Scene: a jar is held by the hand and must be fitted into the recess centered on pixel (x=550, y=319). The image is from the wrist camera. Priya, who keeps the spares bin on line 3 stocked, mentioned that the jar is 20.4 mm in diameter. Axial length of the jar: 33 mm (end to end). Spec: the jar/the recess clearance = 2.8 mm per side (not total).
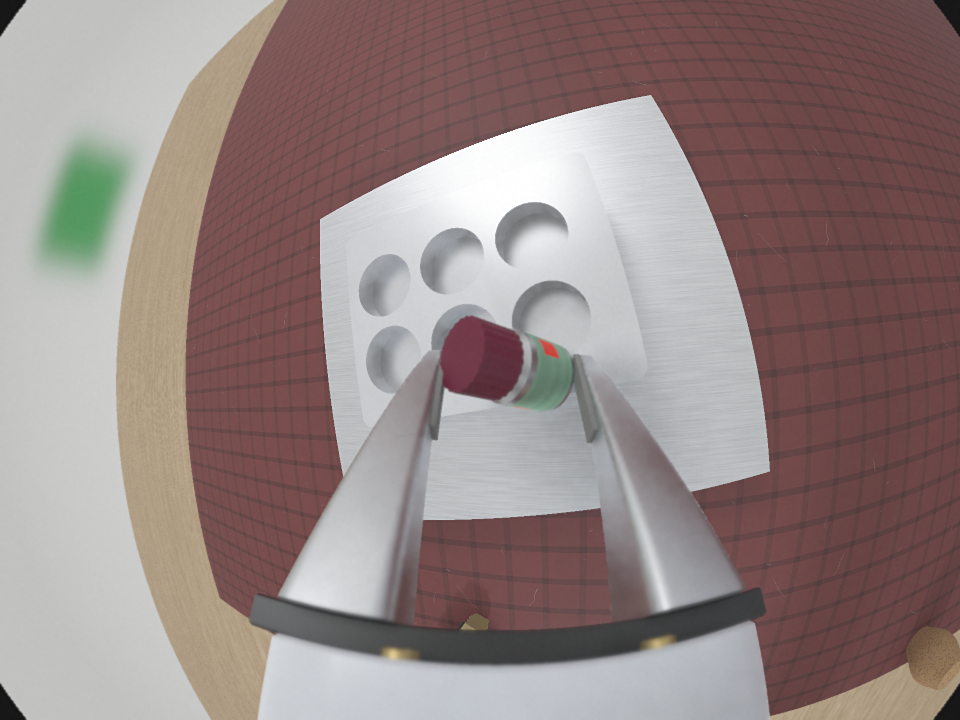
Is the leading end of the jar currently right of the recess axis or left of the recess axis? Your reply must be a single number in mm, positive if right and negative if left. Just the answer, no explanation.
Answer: 1.2
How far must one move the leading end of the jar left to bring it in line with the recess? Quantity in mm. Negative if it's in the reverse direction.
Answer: 1.2
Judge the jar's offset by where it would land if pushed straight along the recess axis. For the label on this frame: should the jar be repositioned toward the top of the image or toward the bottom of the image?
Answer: Top
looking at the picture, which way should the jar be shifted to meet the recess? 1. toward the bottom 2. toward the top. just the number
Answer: 2
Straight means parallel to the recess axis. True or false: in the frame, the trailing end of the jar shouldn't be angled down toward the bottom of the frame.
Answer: False
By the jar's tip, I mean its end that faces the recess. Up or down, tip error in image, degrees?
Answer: Down 10°
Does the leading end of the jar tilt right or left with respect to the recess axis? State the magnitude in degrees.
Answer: 32° right
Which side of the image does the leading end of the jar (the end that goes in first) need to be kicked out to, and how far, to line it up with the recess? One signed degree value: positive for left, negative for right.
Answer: 32°
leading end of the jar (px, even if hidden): (552, 378)
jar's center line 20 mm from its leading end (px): (501, 364)
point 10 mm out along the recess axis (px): (544, 313)
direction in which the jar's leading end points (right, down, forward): [0.79, 0.22, 0.57]
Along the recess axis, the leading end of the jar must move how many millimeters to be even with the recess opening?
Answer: Unclear when looking along the axis: probably 0 to 12 mm. A side view would settle it.
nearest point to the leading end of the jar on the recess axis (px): (547, 316)
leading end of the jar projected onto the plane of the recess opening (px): (555, 379)
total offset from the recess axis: 19.0 mm
